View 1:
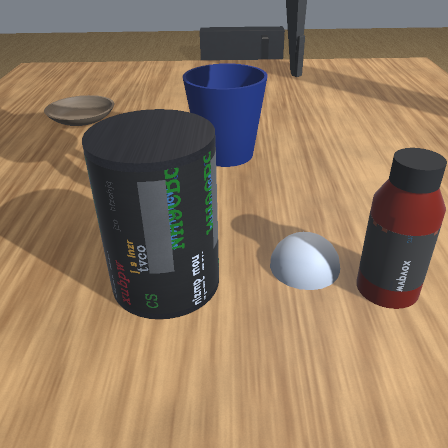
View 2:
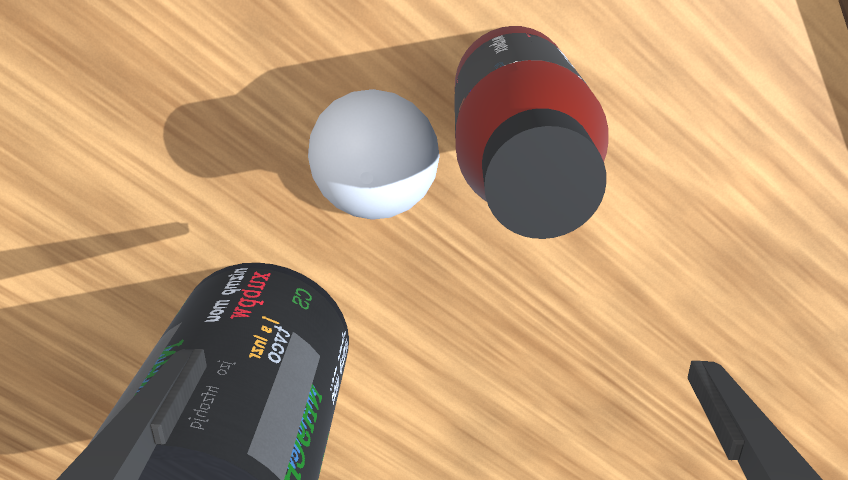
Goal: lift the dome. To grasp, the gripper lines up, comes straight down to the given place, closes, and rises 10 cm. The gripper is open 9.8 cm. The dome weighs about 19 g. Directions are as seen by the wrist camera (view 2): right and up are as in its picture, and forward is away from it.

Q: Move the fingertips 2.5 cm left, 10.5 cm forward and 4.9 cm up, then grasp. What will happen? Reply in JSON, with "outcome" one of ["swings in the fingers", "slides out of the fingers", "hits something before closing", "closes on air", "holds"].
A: {"outcome": "slides out of the fingers"}

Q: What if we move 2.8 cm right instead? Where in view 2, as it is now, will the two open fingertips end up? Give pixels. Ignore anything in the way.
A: [343, 356] and [828, 368]

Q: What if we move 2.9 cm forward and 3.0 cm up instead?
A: [244, 218] and [641, 224]
